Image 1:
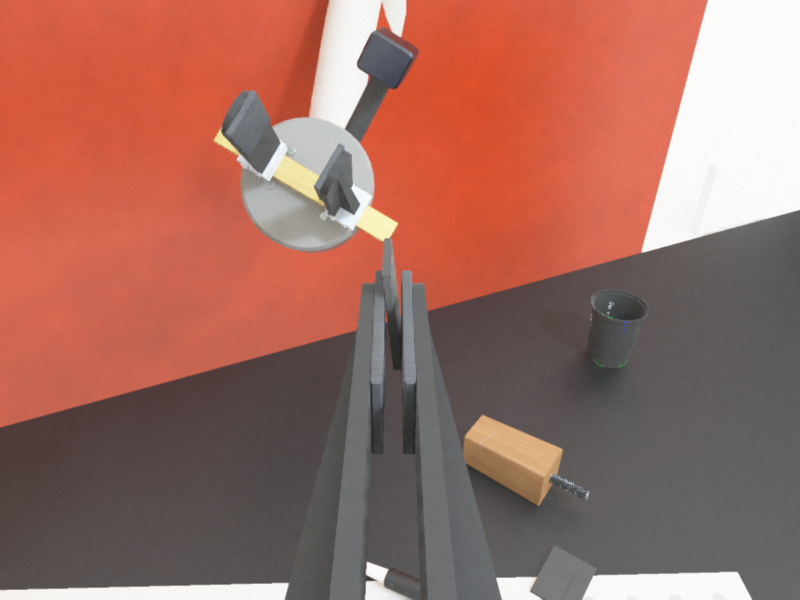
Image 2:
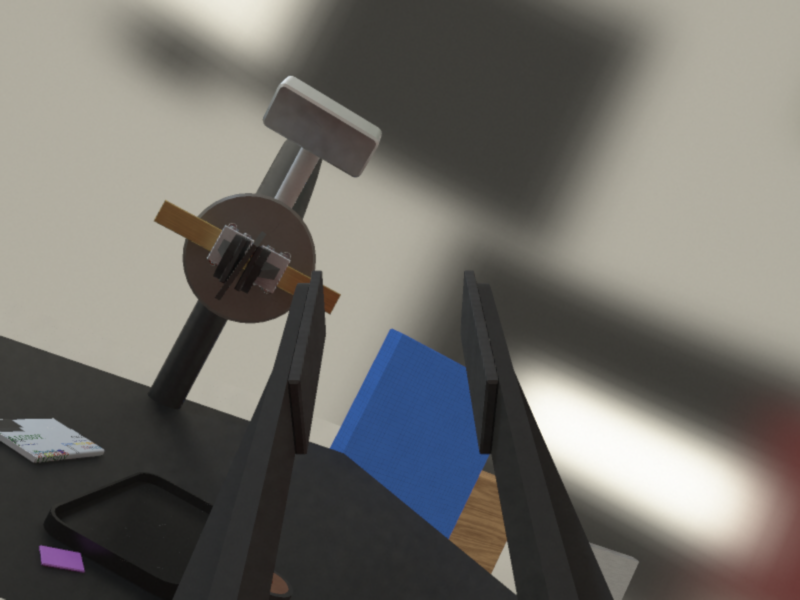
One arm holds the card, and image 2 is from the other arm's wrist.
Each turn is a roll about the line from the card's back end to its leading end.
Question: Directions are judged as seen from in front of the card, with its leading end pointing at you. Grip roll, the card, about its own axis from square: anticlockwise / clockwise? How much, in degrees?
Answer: 6° clockwise
